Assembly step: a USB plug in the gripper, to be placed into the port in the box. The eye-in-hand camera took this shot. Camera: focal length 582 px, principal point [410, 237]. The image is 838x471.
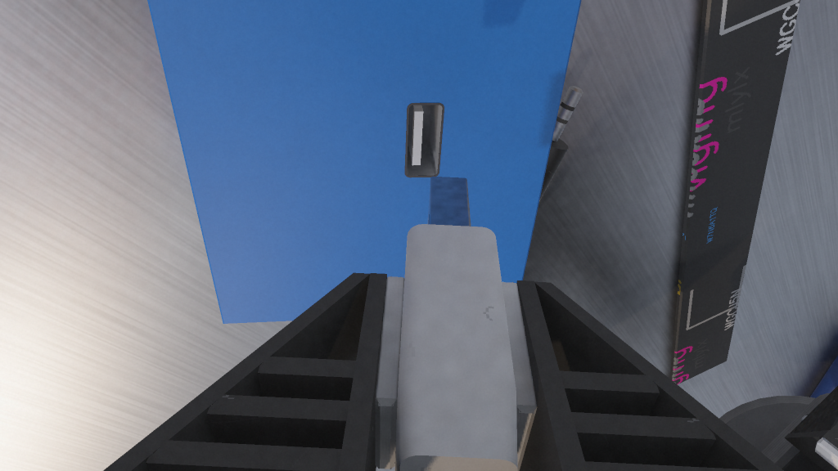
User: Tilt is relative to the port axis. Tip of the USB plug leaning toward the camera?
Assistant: No
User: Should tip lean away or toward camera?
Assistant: toward
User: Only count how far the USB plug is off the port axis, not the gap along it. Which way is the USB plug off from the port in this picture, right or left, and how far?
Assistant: Right, 0.6 mm
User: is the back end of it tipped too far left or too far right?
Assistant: left
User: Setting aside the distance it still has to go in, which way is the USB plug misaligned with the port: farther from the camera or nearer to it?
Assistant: Nearer
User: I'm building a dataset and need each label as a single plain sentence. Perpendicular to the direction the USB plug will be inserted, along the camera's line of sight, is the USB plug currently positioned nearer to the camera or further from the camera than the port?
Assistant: It is positioned nearer to the camera.
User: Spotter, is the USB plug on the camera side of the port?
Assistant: Yes
